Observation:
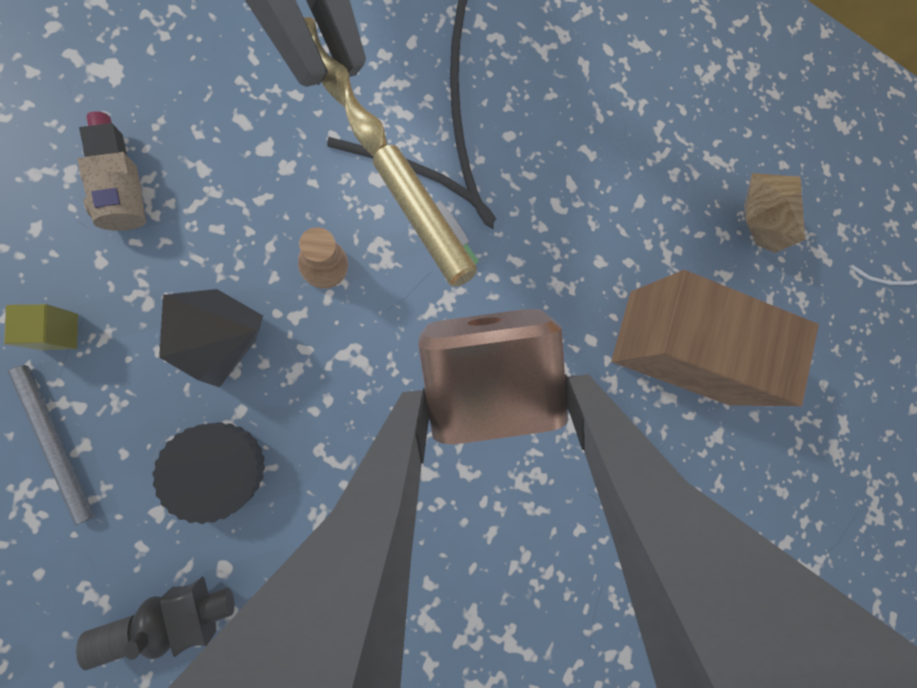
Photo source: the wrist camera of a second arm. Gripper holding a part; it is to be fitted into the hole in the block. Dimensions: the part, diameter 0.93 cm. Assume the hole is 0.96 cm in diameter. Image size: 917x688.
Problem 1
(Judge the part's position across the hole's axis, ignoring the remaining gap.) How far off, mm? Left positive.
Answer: 4.0 mm
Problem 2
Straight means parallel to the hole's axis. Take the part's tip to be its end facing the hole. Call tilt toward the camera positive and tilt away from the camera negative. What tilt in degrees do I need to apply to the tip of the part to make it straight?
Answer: -28°
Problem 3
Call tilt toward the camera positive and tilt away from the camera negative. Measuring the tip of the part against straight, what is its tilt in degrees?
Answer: +28°
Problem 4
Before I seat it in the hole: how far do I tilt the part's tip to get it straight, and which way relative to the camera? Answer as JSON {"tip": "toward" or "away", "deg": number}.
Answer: {"tip": "away", "deg": 28}
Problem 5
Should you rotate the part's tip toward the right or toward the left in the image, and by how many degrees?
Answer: Toward the left, 25°
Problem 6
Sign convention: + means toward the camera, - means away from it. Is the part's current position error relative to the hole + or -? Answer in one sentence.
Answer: The error is -.
